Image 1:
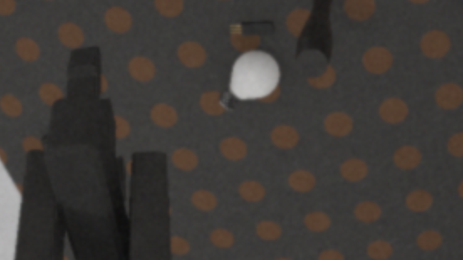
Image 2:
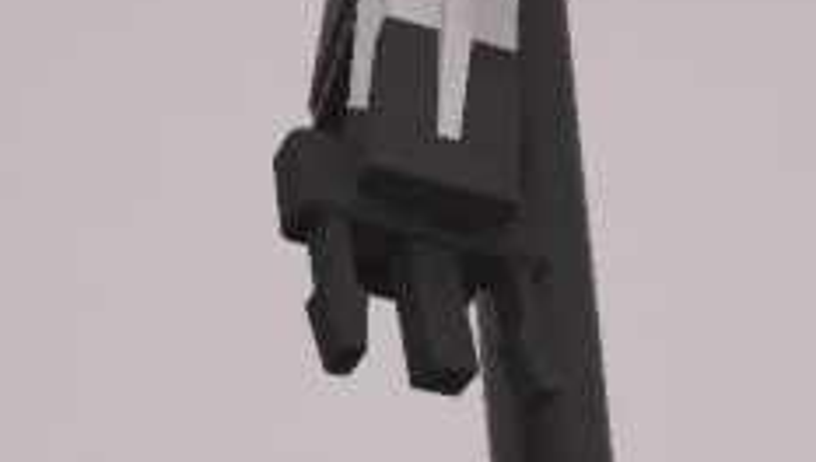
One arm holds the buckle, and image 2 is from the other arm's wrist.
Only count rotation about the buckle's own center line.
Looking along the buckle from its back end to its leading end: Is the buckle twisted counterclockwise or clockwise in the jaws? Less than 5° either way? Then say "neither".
counterclockwise
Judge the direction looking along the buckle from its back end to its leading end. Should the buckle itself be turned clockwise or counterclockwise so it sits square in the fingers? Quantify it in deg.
clockwise, 10.9°
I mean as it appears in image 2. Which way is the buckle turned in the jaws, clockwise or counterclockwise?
clockwise
